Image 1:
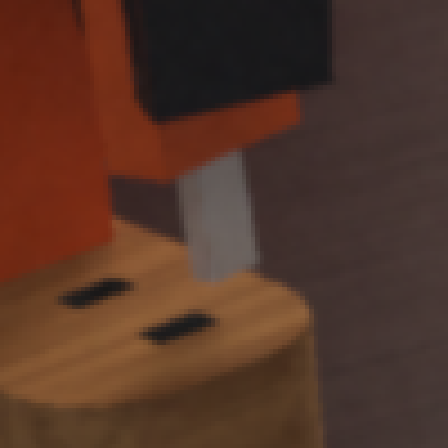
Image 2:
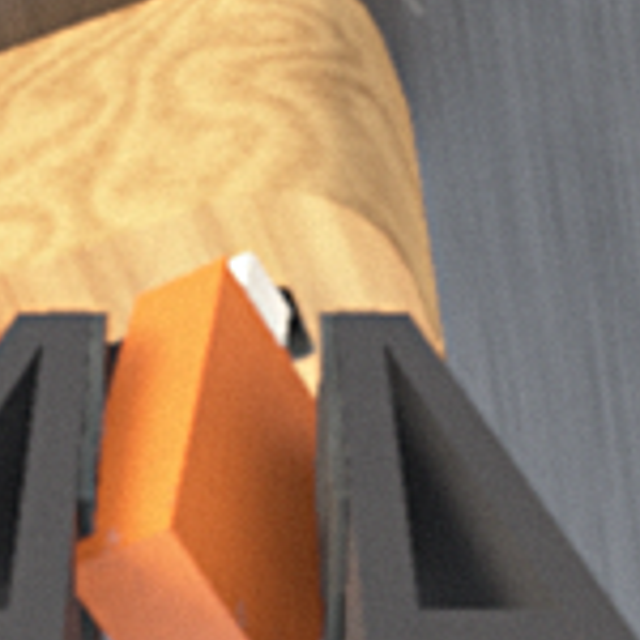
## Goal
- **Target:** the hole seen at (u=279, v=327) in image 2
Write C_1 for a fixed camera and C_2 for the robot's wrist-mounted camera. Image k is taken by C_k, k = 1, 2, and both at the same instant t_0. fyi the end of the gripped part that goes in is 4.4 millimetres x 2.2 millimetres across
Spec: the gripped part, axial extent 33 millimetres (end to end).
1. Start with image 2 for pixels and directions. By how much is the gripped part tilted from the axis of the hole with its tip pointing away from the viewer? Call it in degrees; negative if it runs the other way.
-2
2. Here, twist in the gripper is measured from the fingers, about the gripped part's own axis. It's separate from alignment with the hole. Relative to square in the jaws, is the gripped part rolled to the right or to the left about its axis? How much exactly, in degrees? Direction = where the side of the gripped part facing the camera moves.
30 degrees left
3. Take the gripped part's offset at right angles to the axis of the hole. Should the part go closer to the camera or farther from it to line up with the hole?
Farther
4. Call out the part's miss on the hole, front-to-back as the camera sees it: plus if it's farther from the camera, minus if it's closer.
-4.0 mm
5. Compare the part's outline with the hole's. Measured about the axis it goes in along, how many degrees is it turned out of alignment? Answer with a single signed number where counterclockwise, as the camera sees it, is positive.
+9 degrees
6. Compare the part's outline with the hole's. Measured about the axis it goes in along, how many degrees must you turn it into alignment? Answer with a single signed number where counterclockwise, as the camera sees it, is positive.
-9 degrees
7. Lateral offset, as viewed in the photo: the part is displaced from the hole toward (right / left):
Left
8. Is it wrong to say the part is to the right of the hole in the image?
Yes
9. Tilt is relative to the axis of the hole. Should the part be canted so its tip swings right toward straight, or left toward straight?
Left
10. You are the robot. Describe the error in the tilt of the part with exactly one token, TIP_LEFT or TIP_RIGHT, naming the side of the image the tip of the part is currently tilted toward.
TIP_RIGHT
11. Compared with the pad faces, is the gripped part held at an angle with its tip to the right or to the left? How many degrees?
6 degrees right
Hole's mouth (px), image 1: (178, 327)
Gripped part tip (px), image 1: (225, 271)
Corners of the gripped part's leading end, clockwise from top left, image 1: (191, 280), (236, 259), (260, 263), (214, 284)
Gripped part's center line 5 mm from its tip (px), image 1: (214, 200)
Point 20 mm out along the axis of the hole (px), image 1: (147, 44)
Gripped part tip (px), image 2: (254, 287)
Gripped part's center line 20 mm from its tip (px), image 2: (218, 488)
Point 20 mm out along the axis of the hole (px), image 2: (283, 516)
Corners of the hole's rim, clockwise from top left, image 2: (242, 299), (287, 284), (316, 354), (272, 368)
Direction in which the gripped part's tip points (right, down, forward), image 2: [0.10, -0.50, 0.86]
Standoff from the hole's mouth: 2.6 mm
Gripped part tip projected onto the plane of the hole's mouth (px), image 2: (254, 266)
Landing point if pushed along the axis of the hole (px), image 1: (229, 308)
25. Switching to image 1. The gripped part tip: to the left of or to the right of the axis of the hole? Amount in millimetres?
3.5 mm right
